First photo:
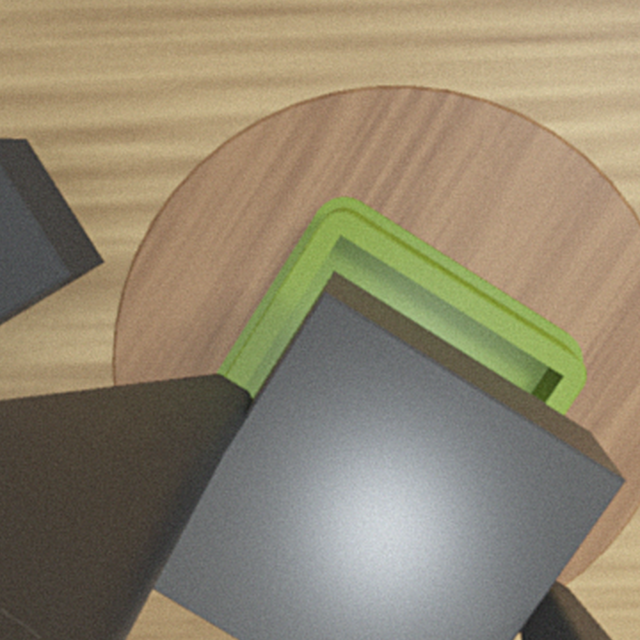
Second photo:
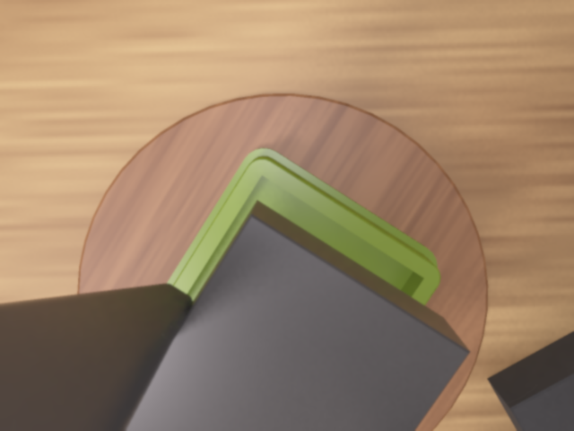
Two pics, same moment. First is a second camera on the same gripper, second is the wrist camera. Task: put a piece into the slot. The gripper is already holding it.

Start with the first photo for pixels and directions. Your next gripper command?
It's lined up and straight, so slide it straight in.
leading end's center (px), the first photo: (381, 474)
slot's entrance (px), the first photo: (381, 415)
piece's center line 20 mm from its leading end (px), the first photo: (380, 524)
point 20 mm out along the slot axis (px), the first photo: (381, 447)
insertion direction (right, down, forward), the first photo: [0.01, -0.14, 0.99]
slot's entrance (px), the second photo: (291, 306)
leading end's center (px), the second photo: (291, 348)
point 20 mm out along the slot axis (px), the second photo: (291, 329)
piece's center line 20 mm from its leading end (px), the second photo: (291, 384)
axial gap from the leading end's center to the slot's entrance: 34.1 mm
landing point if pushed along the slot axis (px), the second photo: (291, 306)
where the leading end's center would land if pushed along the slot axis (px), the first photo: (382, 415)
